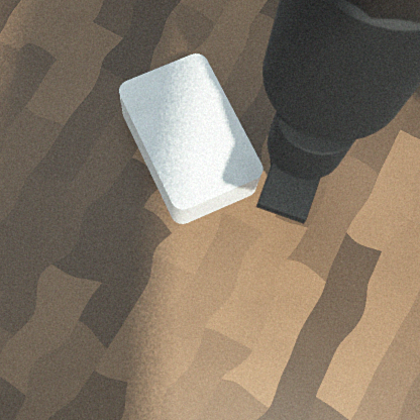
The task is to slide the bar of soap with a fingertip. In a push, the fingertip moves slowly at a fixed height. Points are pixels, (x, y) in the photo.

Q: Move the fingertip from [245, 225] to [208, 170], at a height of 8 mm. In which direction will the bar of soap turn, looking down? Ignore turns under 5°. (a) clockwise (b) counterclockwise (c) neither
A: c
